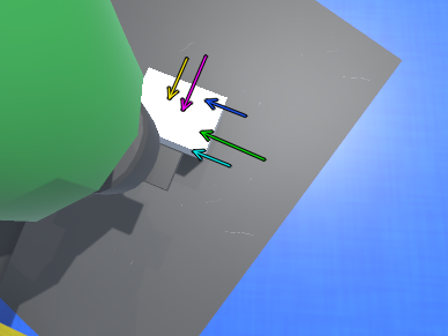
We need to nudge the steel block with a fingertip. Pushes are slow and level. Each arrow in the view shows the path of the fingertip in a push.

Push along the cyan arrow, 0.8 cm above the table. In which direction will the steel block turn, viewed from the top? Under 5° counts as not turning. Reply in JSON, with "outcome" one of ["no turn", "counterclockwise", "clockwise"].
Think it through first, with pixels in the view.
The push goes from (229, 165) to (193, 151).
In the view, it goes mostly left.
The center of mass is at (177, 116). Projected to the push's height, it's at (179, 121).
The push's line passes below the center of mass.
Pushing left, below the center of mass, turns it clockwise.
Answer: {"outcome": "clockwise"}
